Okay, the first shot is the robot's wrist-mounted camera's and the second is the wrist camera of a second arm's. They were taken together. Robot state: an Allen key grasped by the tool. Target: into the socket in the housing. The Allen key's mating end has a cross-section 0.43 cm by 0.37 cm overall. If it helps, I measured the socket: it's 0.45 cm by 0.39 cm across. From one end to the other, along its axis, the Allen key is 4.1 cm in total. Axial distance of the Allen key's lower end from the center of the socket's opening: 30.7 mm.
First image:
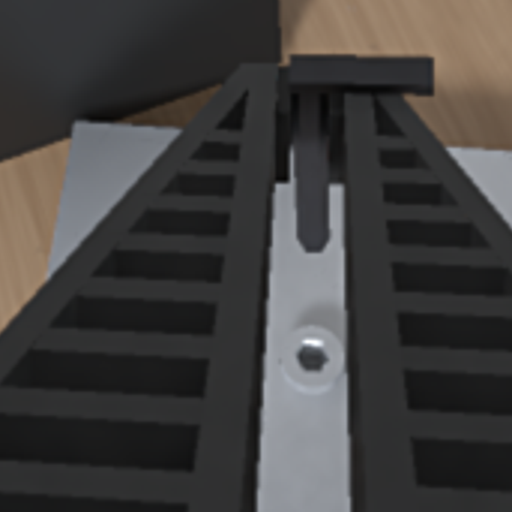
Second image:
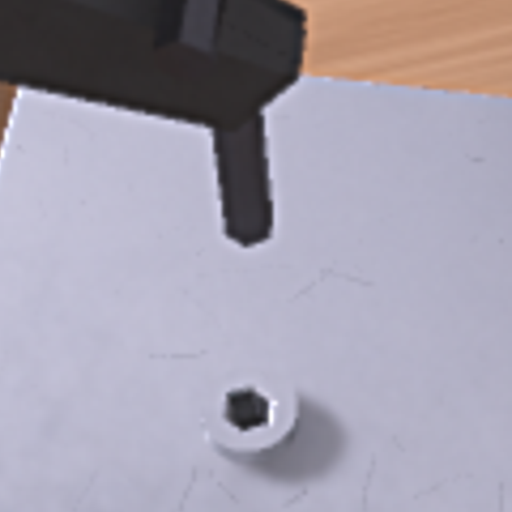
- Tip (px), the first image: (313, 240)
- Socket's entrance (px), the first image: (312, 356)
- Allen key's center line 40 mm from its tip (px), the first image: (308, 68)
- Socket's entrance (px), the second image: (248, 408)
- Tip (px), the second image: (249, 228)
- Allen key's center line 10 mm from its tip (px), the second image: (241, 155)
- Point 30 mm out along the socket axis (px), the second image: (224, 225)
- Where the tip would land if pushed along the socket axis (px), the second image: (271, 415)
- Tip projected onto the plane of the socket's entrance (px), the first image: (316, 341)

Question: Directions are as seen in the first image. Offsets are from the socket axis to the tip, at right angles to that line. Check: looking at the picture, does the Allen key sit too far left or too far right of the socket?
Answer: Too far right

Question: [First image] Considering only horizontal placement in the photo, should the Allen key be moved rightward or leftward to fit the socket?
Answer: It should be moved leftward.

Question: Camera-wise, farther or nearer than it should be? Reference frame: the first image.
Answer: Farther
